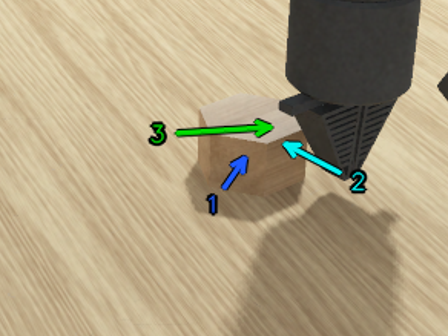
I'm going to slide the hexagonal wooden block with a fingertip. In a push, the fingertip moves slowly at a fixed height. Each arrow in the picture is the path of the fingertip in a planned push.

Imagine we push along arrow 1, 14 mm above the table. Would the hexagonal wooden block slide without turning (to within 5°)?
Yes.

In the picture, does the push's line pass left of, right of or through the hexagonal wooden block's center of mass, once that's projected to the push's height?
Through it

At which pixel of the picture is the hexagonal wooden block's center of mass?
[251, 143]

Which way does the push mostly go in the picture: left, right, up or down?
up
